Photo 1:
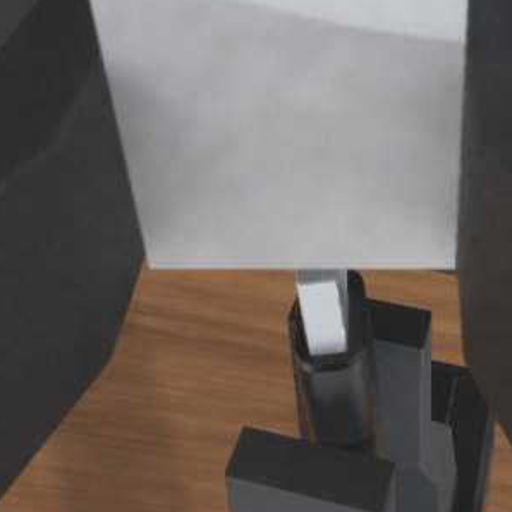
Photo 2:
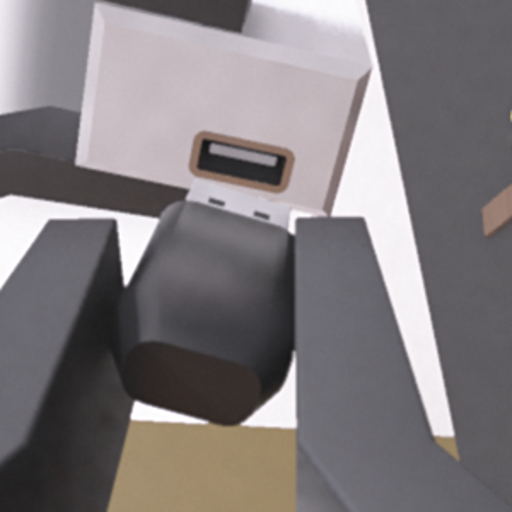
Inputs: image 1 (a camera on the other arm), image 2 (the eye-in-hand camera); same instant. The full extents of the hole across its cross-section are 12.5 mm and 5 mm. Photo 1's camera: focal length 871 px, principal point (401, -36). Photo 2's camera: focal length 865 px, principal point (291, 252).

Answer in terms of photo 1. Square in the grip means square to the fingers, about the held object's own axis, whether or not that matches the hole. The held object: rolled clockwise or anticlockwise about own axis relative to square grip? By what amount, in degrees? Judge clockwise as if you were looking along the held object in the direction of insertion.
Clockwise, 17.2 degrees
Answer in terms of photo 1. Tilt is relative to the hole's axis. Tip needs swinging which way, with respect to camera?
Toward the camera.
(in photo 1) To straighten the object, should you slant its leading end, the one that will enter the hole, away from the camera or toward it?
toward
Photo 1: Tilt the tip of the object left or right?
Right
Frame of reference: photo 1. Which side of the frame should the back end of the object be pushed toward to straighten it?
Left
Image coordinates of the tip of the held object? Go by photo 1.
(316, 241)
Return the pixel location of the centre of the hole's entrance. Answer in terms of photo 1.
(273, 94)
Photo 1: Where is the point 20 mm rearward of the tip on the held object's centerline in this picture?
(337, 357)
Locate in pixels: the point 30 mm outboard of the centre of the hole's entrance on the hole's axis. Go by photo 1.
(292, 287)
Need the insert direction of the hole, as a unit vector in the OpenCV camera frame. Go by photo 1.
[0.00, -0.86, -0.52]
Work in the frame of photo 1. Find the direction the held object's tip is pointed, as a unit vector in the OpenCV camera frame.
[-0.09, -0.88, -0.46]
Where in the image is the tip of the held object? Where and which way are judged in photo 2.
(238, 209)
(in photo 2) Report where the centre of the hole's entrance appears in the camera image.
(241, 162)
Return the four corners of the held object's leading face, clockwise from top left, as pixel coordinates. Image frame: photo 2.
(195, 178), (291, 206), (281, 239), (186, 211)
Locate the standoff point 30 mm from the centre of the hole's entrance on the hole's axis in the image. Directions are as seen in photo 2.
(228, 264)
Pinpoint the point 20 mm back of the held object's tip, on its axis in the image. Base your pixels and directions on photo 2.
(219, 279)
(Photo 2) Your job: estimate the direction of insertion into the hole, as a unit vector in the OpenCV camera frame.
[0.00, -0.48, 0.88]
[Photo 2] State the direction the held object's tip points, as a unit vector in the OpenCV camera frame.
[0.04, -0.39, 0.92]
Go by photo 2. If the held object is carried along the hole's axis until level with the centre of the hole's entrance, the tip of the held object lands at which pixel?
(247, 141)
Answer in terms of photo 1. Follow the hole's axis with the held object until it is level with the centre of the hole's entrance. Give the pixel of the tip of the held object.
(306, 93)
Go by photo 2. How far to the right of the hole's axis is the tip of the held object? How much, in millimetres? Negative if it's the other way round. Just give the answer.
+0.4
